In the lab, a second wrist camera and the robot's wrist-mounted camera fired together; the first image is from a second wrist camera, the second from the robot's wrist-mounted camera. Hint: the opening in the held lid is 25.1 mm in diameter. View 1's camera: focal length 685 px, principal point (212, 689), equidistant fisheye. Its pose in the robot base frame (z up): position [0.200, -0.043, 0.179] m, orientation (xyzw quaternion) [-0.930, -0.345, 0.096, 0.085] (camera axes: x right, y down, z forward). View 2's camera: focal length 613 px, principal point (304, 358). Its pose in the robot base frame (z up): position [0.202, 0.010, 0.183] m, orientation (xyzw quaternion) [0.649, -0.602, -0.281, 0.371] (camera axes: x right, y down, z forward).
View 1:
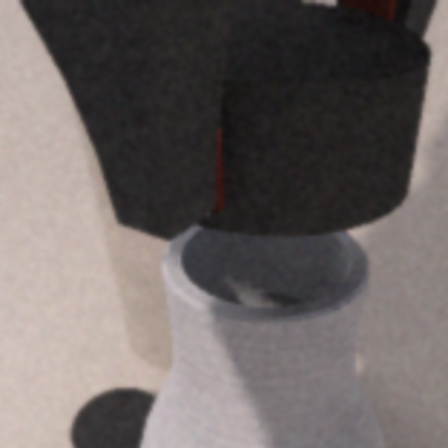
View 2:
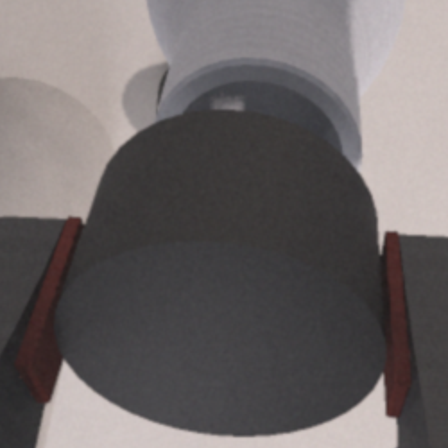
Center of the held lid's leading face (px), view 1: (272, 167)
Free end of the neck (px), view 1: (266, 255)
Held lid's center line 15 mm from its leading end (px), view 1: (273, 45)
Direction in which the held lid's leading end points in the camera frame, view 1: [0.05, 0.30, 0.95]
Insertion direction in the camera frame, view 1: [0.05, 0.30, 0.95]
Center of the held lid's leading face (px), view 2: (239, 233)
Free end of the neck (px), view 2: (257, 161)
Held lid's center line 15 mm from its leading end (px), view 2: (225, 347)
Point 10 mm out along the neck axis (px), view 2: (251, 220)
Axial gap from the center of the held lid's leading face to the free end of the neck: 12.0 mm
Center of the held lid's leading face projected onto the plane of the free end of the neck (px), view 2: (248, 161)
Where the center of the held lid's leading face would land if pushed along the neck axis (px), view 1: (271, 251)
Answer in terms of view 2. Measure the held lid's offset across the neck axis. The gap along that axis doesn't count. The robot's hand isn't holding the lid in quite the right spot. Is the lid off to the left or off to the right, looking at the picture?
It's off to the left.
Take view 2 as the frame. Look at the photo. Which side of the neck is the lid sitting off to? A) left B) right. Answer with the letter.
A
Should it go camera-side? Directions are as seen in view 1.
Yes.
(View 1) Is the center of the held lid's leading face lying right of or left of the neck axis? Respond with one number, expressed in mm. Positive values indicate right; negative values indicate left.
0.6
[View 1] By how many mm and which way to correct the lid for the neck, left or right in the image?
0.6 mm left
